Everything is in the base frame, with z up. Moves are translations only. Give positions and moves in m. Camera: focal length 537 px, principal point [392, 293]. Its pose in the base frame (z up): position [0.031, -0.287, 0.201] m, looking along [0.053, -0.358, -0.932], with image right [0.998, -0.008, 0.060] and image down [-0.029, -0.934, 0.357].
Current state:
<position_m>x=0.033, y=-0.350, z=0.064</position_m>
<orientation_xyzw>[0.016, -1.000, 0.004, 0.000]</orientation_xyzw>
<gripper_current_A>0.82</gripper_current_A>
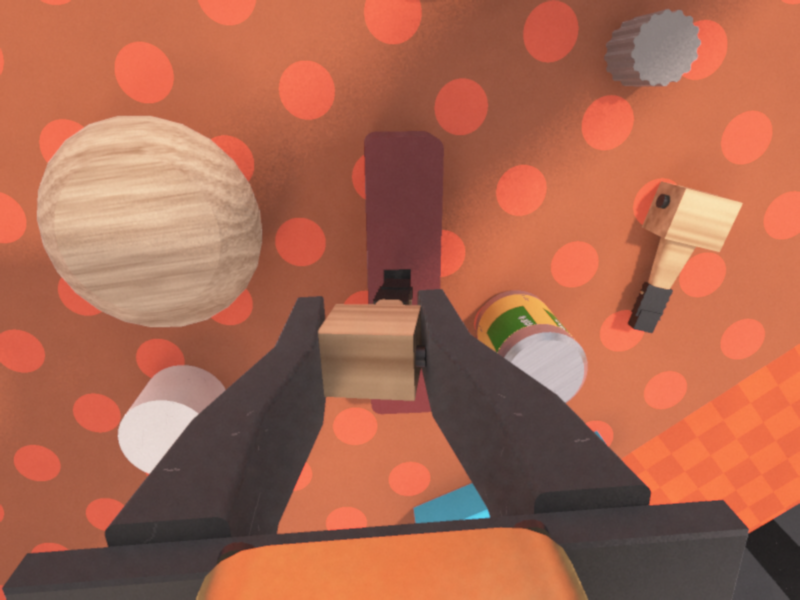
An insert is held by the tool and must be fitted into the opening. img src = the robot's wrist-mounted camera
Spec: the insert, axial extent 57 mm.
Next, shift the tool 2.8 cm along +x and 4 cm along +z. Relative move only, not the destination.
x=0.028, y=0.000, z=0.040
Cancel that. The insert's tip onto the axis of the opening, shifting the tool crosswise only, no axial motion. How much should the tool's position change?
x=0.000, y=0.000, z=0.000
